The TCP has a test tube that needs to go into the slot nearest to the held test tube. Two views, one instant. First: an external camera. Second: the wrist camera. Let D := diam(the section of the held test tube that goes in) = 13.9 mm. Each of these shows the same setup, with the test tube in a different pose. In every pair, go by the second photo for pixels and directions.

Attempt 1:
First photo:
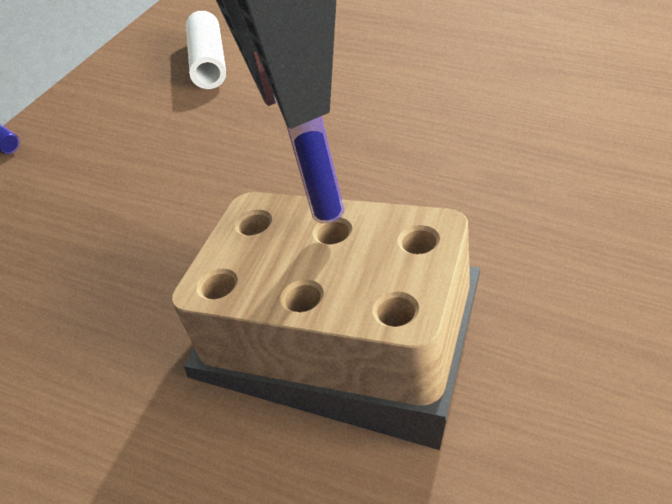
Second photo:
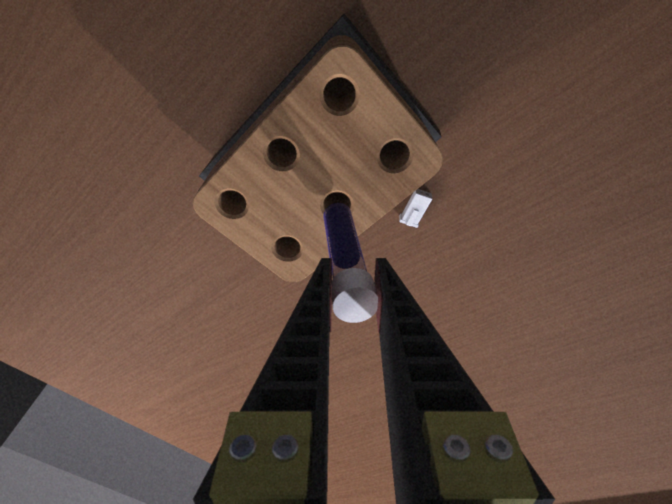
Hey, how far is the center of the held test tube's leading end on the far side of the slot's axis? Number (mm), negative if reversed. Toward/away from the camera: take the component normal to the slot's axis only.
0.0
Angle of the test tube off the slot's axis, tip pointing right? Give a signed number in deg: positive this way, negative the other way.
-6
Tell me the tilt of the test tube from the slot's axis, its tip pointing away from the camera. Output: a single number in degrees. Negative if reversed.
0
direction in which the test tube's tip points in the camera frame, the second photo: [-0.10, -0.56, 0.82]

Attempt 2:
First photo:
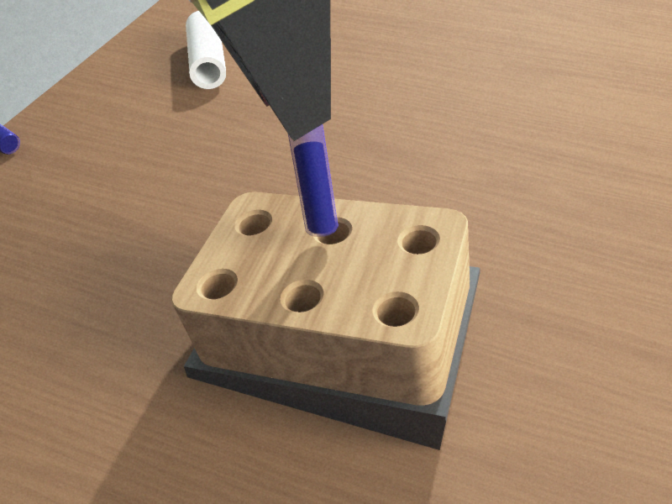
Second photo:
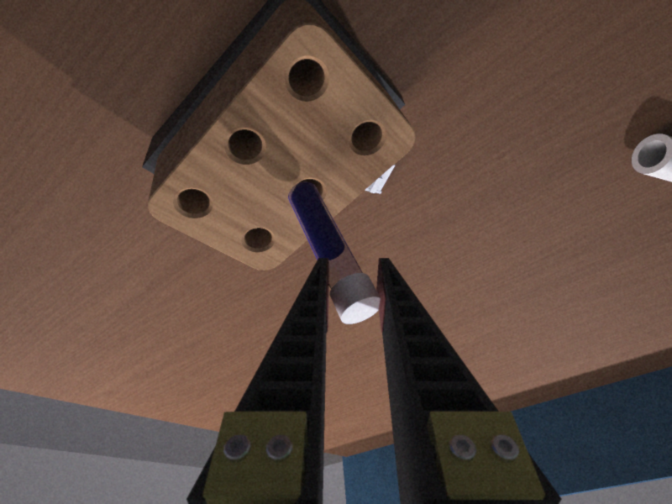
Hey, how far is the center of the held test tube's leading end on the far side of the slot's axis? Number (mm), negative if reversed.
-6.5
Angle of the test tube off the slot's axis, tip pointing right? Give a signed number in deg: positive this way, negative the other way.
-10
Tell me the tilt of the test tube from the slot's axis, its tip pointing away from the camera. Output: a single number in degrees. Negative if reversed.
-9
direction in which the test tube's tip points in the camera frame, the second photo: [-0.38, -0.73, 0.56]

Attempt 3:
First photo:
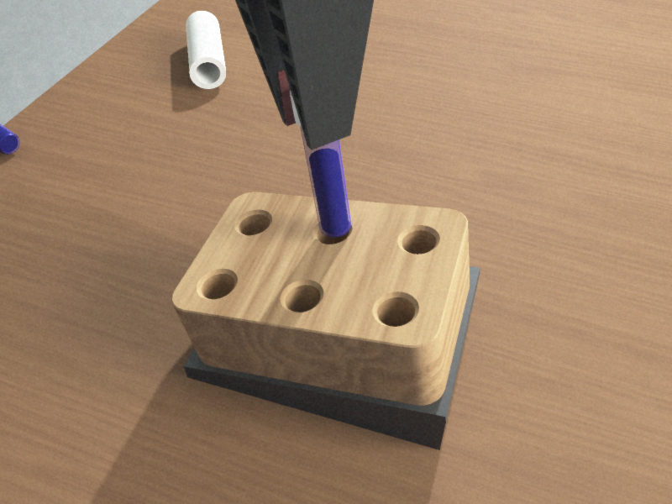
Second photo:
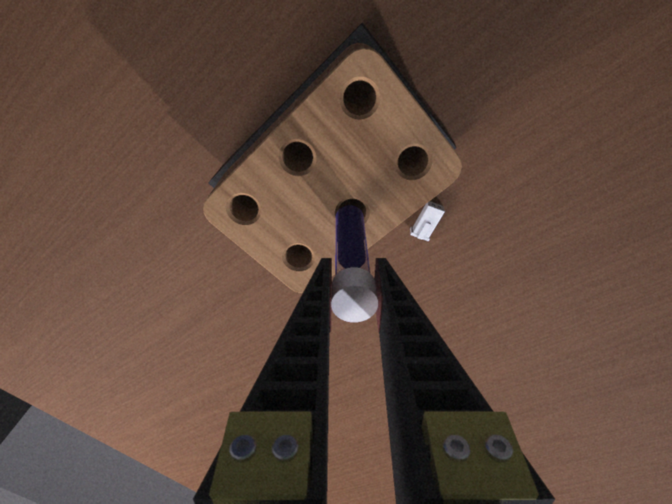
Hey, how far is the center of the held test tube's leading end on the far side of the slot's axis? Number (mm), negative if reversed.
1.1
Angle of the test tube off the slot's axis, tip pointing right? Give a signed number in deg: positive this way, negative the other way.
1
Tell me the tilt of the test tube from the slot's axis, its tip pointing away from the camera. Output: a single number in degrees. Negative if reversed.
-2
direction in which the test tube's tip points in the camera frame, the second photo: [0.00, -0.54, 0.84]
